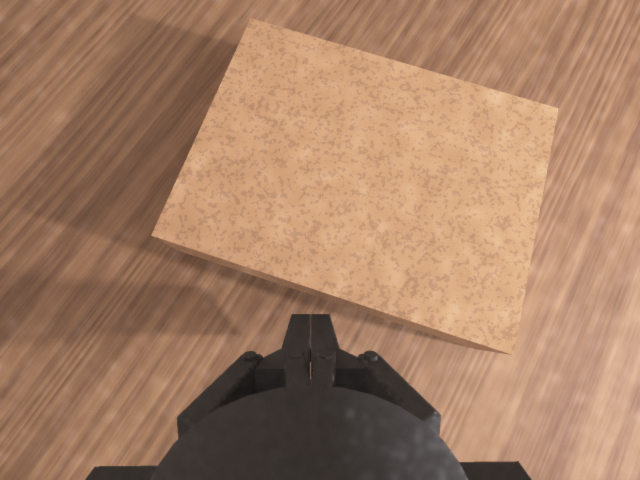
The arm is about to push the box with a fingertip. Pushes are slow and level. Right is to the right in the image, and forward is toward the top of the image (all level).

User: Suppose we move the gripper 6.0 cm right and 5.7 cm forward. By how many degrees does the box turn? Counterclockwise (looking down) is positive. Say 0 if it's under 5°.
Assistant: 32

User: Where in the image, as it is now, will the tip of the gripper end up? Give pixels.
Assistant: (430, 218)
